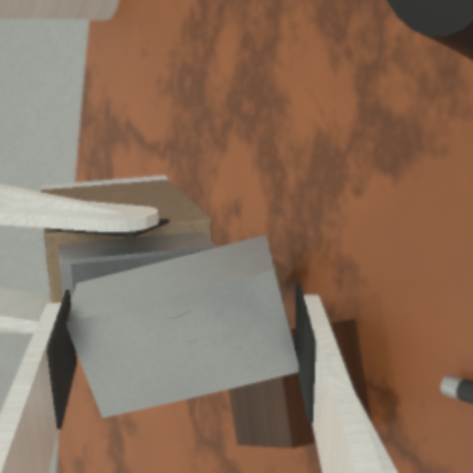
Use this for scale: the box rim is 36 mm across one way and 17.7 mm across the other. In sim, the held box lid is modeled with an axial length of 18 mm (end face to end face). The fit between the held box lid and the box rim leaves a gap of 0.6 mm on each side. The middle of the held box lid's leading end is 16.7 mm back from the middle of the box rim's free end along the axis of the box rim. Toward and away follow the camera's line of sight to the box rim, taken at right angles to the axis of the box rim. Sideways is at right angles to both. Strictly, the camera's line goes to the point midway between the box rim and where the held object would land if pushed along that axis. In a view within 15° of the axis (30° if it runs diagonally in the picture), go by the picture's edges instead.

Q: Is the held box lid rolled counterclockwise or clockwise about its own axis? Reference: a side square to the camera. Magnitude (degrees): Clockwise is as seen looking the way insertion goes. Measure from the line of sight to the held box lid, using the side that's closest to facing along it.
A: counterclockwise, 17 degrees
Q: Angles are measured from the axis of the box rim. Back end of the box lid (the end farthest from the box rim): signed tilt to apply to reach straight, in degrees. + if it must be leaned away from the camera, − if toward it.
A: -3°
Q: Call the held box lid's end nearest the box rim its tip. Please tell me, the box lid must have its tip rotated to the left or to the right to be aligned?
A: To the left.
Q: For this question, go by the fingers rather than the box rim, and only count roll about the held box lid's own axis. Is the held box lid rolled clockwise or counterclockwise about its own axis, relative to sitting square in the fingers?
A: counterclockwise
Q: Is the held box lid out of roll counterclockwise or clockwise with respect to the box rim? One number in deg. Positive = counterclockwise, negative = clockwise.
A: 14
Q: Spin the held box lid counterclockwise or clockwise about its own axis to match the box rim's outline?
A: clockwise
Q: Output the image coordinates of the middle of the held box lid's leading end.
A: [185, 306]
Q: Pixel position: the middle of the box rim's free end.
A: [141, 290]
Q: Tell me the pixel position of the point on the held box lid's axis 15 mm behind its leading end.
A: [184, 340]
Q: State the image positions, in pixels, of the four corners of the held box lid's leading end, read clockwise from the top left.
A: [76, 282], [266, 234], [290, 328], [110, 372]
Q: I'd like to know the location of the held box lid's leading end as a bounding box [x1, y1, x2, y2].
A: [76, 234, 290, 372]
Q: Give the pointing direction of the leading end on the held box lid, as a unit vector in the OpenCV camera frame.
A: [0.00, -0.34, 0.94]
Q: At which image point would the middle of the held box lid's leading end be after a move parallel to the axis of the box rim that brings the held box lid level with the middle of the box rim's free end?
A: [171, 285]
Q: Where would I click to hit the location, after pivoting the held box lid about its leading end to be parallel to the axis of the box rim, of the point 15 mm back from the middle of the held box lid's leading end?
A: [199, 328]
